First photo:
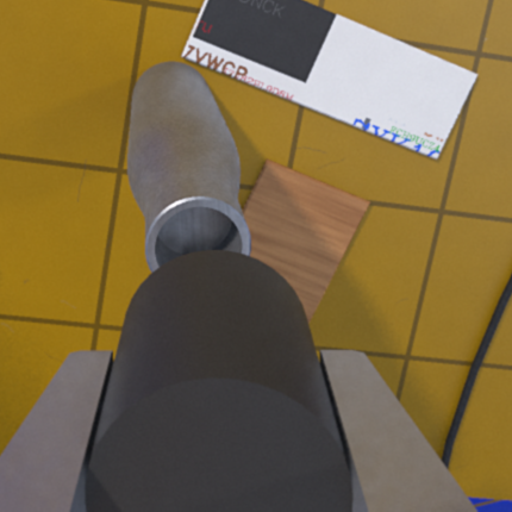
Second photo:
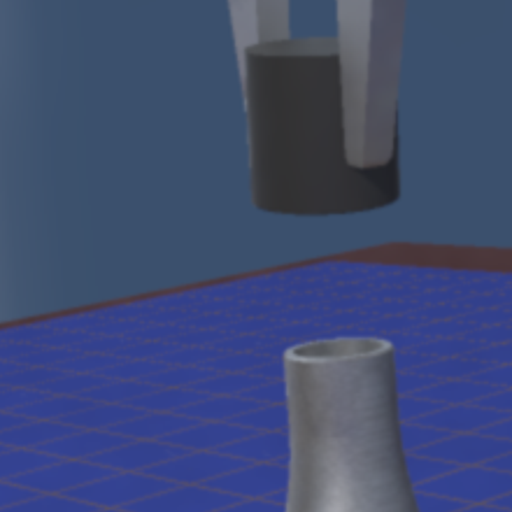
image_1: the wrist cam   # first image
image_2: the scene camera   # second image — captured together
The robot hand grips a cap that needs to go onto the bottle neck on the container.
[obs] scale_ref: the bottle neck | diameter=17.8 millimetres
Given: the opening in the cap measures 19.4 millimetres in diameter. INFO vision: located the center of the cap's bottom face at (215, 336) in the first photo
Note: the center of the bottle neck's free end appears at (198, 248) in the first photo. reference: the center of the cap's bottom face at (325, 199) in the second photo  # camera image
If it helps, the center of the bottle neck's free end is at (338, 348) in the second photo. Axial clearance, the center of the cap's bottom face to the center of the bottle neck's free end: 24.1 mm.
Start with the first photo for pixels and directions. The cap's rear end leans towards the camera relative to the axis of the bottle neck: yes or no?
Yes

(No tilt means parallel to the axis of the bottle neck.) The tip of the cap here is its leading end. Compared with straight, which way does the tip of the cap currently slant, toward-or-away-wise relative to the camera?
Away from the camera

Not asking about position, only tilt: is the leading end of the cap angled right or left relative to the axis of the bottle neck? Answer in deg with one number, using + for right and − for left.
6
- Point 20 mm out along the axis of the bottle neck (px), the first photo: (211, 318)
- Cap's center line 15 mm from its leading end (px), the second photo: (321, 106)
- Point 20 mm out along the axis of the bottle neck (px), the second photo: (328, 224)
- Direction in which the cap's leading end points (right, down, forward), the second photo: [0.05, 0.98, 0.21]
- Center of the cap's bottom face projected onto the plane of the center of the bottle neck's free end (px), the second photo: (337, 348)
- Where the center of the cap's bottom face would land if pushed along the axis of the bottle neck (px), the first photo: (199, 247)
